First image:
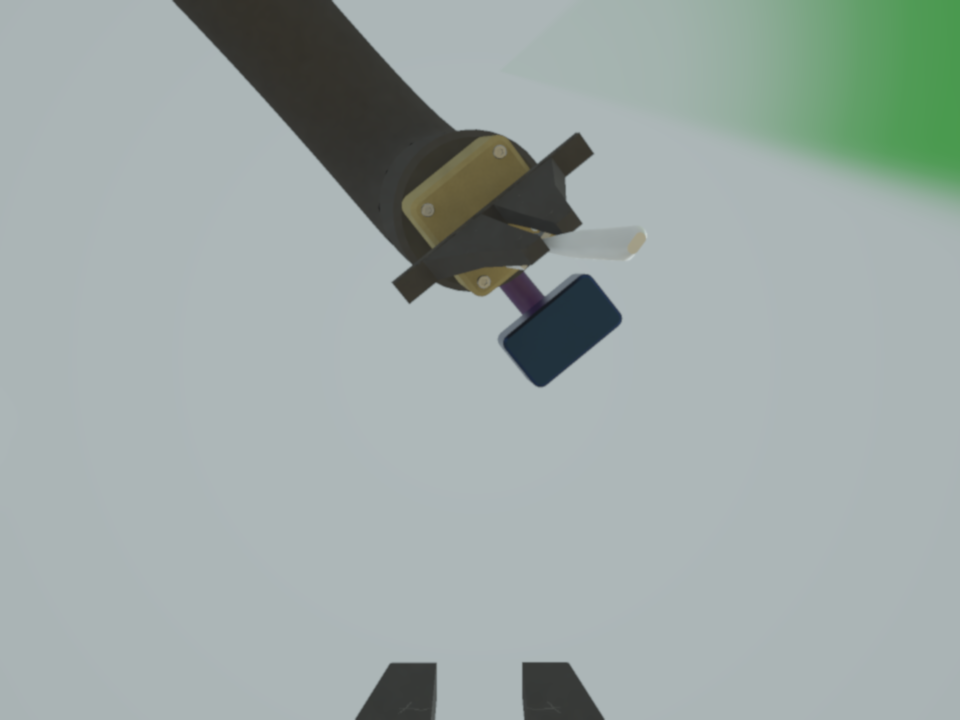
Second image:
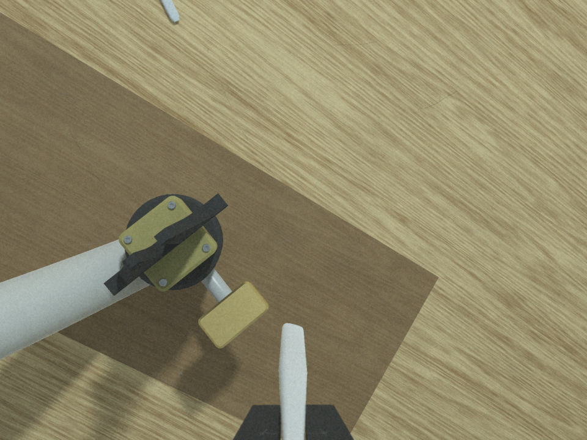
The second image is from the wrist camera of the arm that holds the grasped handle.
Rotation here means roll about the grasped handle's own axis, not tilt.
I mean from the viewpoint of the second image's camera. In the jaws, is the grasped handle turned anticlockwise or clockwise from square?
Clockwise
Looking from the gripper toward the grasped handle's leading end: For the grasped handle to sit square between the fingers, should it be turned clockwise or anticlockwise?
Anticlockwise
